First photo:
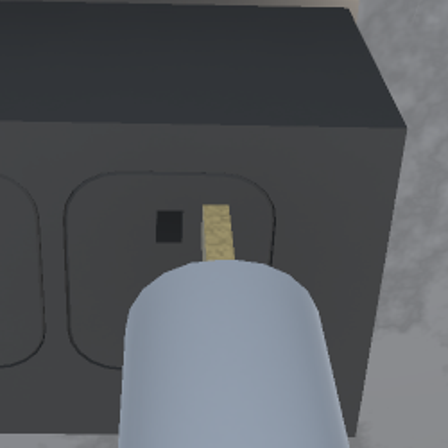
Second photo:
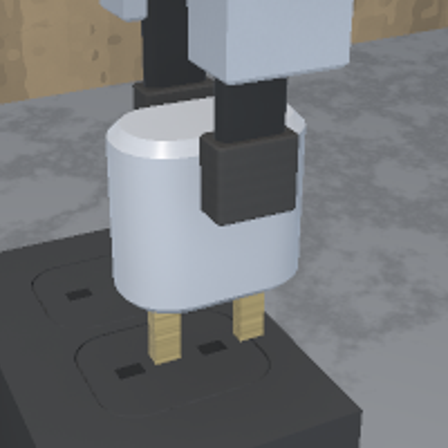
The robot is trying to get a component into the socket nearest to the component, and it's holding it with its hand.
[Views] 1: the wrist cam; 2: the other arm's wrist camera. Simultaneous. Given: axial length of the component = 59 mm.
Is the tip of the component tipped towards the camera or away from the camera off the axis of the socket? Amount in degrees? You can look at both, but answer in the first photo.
0°
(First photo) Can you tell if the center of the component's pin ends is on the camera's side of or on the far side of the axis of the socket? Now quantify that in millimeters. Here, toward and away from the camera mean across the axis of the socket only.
Camera's side, 6.0 mm
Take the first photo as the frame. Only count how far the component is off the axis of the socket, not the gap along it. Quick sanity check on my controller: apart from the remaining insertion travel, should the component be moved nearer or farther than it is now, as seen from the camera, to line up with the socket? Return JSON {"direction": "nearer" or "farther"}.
{"direction": "farther"}
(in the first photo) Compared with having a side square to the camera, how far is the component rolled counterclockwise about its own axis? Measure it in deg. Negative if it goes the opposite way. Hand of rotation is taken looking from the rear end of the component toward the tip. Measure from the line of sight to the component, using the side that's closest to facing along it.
-6
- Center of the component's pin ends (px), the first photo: [211, 274]
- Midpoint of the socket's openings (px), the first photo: [168, 277]
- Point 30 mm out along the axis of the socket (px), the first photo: [167, 432]
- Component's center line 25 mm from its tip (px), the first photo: [221, 406]
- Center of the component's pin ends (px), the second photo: [207, 346]
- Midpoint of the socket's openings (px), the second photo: [171, 359]
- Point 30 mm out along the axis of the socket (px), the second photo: [168, 252]
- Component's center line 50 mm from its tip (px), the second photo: [207, 154]
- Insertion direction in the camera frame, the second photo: [0.01, 0.89, 0.45]
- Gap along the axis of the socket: 6.1 mm
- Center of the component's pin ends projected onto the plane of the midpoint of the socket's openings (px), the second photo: [207, 367]
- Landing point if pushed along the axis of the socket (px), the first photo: [210, 249]
